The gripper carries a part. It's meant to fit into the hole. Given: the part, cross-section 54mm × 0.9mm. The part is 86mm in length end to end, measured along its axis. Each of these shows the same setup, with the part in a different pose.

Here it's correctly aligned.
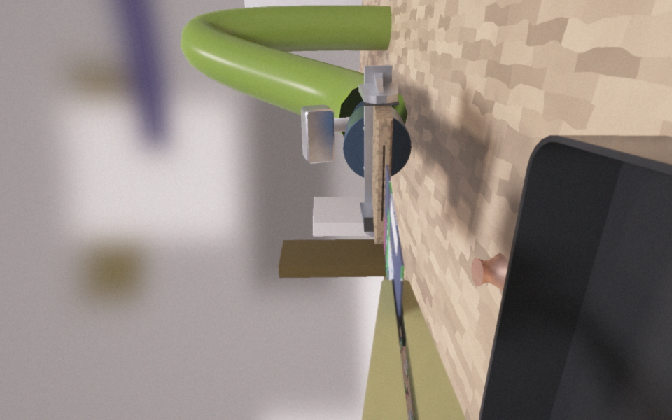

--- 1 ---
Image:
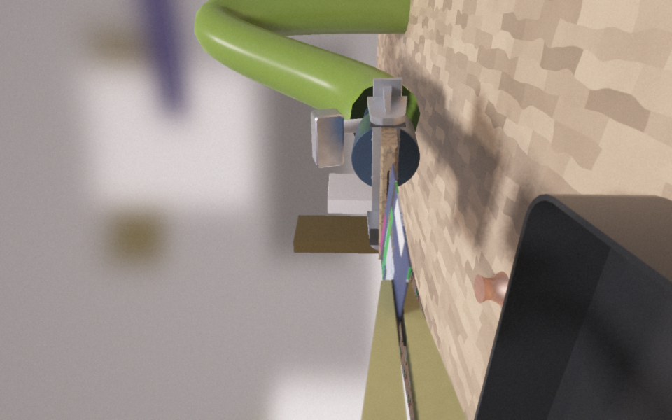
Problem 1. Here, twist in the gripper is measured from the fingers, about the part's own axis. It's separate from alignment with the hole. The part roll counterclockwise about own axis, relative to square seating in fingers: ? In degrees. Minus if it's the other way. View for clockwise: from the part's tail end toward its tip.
-6

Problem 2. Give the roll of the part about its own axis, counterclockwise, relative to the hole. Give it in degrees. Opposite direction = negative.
-6

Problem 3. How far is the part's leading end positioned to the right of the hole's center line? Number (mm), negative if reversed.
-0.5

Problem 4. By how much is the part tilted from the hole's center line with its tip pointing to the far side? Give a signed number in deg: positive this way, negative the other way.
+4
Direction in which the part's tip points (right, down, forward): [0.06, -0.51, 0.86]

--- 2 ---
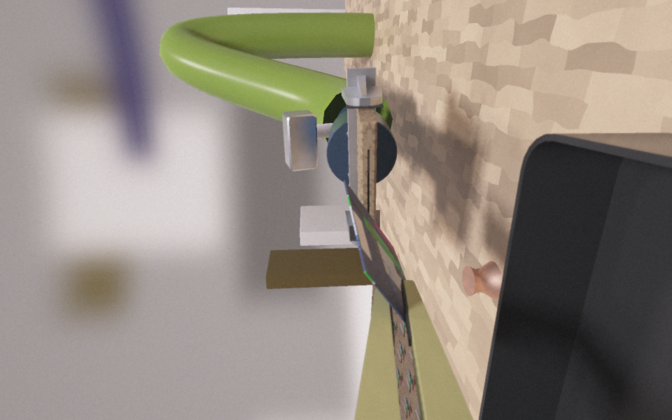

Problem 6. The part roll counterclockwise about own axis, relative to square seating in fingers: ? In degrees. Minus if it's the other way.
+32

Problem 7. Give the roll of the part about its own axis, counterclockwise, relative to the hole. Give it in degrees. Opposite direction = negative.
+32

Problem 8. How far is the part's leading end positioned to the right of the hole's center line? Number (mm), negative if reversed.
-1.0

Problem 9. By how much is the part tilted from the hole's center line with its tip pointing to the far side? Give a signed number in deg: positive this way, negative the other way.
+2
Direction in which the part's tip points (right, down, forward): [-0.06, -0.44, 0.90]

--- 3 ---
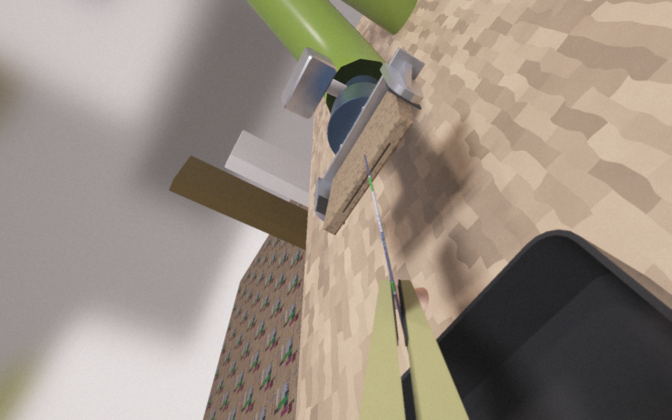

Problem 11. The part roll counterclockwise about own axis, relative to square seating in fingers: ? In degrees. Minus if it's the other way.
+11

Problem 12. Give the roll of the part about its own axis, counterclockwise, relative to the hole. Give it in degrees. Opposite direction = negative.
+42

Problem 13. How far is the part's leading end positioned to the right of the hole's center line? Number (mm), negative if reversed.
+5.4

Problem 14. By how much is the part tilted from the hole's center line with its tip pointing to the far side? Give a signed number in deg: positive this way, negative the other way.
-4
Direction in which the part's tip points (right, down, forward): [-0.05, -0.61, 0.79]

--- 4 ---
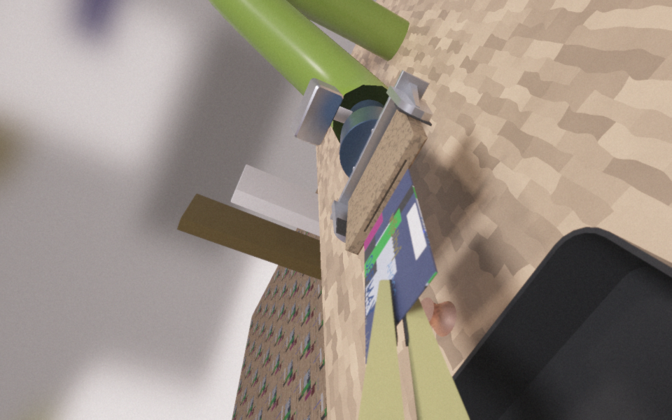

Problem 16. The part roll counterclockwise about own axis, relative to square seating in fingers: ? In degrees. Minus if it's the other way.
-26

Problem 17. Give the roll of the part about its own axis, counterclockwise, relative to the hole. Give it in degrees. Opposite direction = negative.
0

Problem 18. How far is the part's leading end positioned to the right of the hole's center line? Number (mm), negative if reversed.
0.0

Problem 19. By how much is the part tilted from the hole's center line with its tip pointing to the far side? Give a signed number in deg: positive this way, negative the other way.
0
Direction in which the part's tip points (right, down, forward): [0.06, -0.50, 0.86]

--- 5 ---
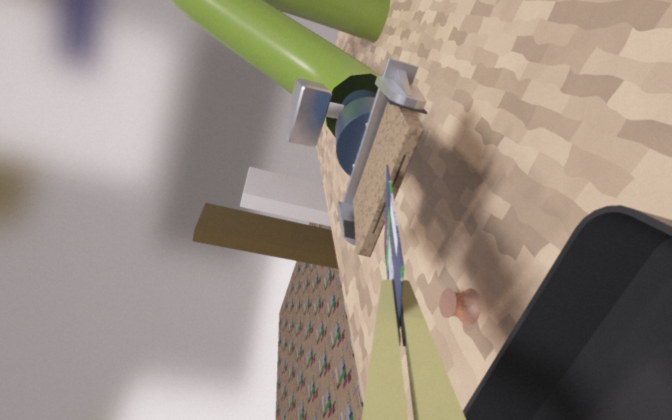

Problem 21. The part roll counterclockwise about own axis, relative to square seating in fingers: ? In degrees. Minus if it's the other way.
0

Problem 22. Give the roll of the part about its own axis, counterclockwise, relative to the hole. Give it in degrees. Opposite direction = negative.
+18

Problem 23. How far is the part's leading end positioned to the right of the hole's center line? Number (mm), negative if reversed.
-2.6

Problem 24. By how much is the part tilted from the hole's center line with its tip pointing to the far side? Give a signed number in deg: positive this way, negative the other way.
+3
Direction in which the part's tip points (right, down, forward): [0.06, -0.50, 0.86]

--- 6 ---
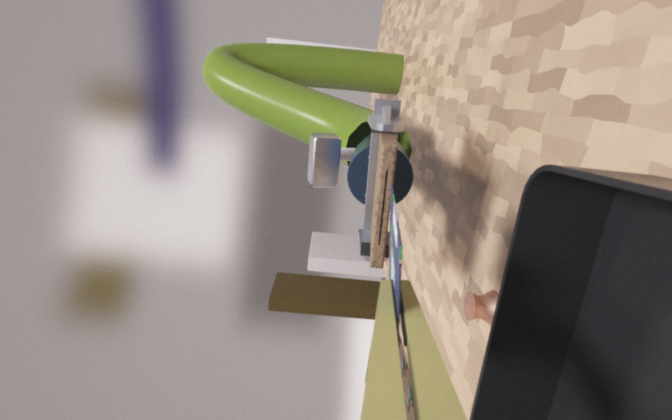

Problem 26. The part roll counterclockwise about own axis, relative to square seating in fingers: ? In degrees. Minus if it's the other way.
0

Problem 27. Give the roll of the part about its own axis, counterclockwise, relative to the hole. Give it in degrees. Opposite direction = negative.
+5

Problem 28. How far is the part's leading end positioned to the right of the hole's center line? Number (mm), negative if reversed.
+3.8

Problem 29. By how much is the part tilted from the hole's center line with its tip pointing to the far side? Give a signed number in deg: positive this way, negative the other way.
+5
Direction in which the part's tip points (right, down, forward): [0.11, -0.31, 0.94]

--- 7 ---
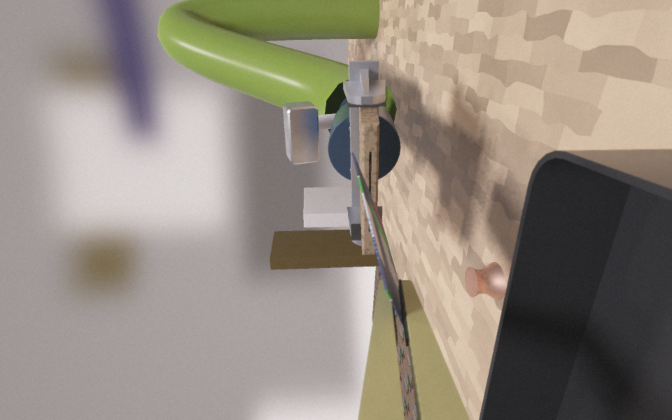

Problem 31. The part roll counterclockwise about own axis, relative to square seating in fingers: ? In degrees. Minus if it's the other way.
+18

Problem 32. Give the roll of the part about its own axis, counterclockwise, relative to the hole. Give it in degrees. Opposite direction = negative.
+19

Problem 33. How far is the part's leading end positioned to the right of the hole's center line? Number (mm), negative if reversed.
-1.0

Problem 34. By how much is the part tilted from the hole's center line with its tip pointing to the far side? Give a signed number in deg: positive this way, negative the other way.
-10
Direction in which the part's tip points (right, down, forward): [-0.10, -0.66, 0.75]
